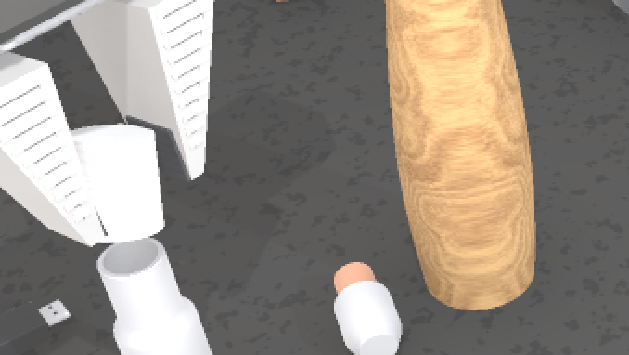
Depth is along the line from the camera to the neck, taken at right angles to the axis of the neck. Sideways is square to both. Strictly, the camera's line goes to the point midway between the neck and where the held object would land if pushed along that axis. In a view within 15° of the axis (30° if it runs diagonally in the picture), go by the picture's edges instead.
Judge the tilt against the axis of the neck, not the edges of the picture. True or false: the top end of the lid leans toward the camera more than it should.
False
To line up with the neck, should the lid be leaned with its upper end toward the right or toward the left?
Its upper end should be leaned toward the left.
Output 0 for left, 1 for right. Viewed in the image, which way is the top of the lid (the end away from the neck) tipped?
1
